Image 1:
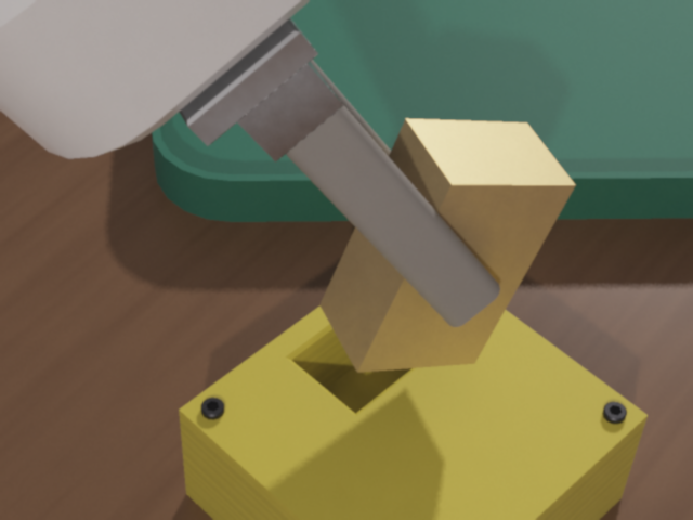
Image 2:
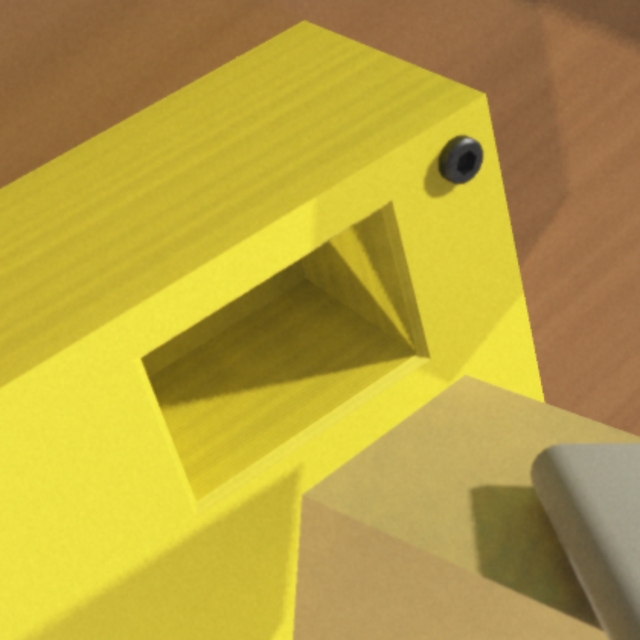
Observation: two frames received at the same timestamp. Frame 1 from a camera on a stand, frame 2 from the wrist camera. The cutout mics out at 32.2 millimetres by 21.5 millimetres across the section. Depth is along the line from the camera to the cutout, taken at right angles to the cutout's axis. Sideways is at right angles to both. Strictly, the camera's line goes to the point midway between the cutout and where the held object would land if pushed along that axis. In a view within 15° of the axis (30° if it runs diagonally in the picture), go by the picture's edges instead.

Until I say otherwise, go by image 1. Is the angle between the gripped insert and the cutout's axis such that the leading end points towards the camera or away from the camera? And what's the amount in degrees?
11 degrees towards
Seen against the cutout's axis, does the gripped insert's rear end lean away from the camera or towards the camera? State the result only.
Away
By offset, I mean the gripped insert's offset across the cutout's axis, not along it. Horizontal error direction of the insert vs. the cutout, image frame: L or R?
R
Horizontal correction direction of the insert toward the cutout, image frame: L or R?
L
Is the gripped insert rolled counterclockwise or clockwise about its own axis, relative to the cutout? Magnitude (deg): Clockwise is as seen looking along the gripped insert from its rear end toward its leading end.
21 degrees clockwise
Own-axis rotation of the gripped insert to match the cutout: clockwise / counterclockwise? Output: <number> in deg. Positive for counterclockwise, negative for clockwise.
21
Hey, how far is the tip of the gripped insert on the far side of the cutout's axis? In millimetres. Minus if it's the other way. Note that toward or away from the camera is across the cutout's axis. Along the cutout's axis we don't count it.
-8.9
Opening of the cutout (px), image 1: (371, 346)
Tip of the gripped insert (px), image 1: (397, 334)
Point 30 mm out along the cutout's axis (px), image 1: (377, 262)
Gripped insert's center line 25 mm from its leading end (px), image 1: (439, 252)
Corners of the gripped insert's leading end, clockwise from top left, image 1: (319, 305), (434, 300), (474, 363), (357, 372)
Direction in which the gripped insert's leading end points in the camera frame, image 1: [-0.34, 0.74, 0.58]
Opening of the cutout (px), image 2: (293, 359)
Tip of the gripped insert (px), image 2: (382, 517)
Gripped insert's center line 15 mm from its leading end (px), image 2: (516, 577)
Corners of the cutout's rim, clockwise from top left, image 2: (144, 362), (386, 211), (422, 357), (200, 506)
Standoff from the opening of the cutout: 16.3 mm
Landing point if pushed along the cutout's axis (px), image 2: (292, 440)
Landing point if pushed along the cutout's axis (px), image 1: (393, 378)
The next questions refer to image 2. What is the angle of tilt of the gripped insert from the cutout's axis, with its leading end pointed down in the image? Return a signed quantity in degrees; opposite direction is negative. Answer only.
15
